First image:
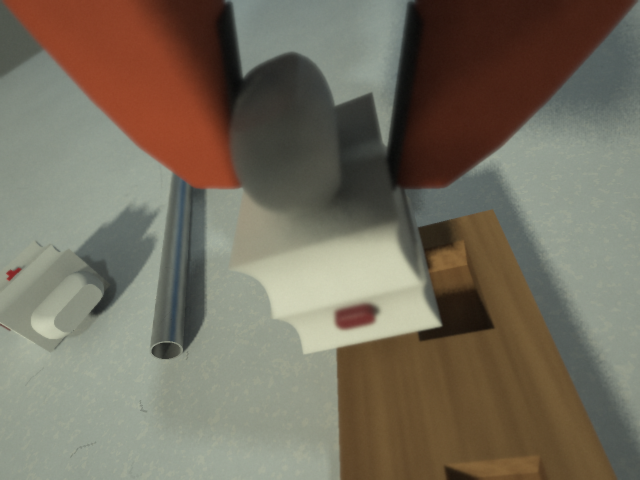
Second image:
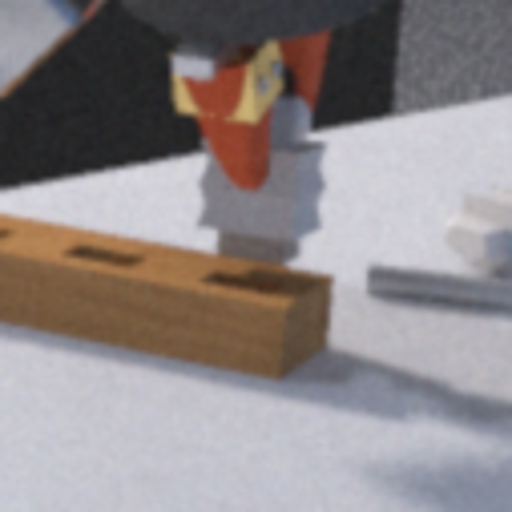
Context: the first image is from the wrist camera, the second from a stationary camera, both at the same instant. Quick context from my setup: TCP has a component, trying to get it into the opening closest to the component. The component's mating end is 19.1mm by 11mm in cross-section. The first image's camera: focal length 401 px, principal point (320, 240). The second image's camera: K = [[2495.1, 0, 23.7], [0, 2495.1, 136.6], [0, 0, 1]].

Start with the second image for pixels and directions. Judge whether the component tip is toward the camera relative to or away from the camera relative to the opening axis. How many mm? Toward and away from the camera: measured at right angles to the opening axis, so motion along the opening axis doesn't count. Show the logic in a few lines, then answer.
The second image: tip at (257, 256), opening at (243, 283)
The first image: tip at (375, 294), opening at (443, 286)
Let g be the gap along the axis, d the offset away from the second image's camera, and s the offset to the right in the second image
s ≈ 3.1 mm
In the second image it looks 7.1 mm out along the axis: 0.96 g + 0.28 d = 7.1
In the first image it looks -12.2 mm across the axis (right is positive): -0.92 d - 0.4 s = -12.2
Solving: g = 3.9 mm, d = 11.9 mm
Answer: Away, 11.9 mm
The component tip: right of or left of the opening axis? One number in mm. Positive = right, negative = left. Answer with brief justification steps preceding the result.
Tip at (257, 256), opening at (243, 283)
Gap along the axis ≈ 3.9 mm
Pushed straight in, it lands at (256, 271)
Its miss has a component of 12.0 px right
Scale that way ≈ 3.86 px/mm
Offset = 12.0 / 3.86 = 3.1 mm
Answer: 3.1
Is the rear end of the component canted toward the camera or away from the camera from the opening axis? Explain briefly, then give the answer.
If it were straight, the component would be seen about 74° from end-on
It's seen about 77° from end-on
Its rear end leans 77 - 74 = 3° away from the camera, so its tip points toward the camera
Answer: Away
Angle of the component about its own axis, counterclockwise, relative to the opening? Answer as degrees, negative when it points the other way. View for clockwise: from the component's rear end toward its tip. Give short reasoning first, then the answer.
Across its tip, its midline runs from (225, 251) to (290, 262)
Matched to the opening, that would run from (225, 251) to (290, 262)
So it's rolled about 0°
Answer: 0
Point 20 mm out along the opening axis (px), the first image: (426, 210)
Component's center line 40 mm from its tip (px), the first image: (278, 110)
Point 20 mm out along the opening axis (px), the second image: (249, 208)
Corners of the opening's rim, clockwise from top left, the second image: (197, 281), (216, 270), (289, 284), (271, 295)
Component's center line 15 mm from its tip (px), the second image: (261, 200)
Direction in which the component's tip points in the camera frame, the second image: [-0.05, 0.98, 0.18]
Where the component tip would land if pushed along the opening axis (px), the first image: (380, 305)
